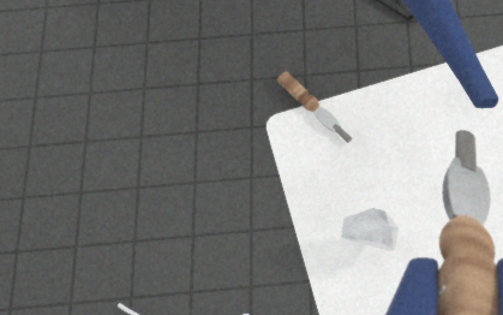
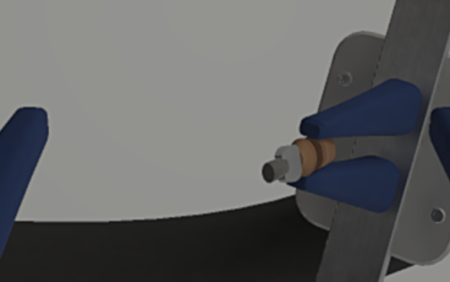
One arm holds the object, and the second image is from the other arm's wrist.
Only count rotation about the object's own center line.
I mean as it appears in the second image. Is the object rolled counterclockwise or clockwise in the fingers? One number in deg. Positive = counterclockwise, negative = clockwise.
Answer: 25

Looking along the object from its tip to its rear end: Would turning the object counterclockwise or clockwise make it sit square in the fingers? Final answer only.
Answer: Clockwise
